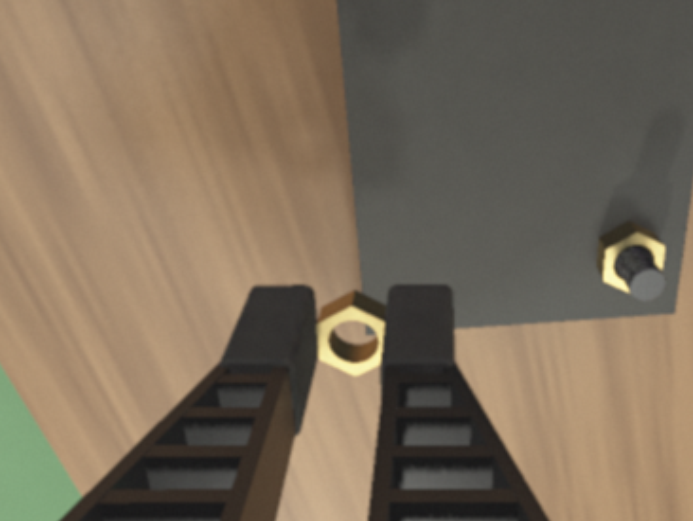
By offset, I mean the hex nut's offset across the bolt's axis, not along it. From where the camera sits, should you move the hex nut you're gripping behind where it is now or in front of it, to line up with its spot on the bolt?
Behind
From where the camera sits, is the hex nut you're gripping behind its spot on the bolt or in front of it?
In front
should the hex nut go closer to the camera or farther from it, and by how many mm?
farther from the camera, 14 mm
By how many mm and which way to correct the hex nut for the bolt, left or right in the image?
43 mm right
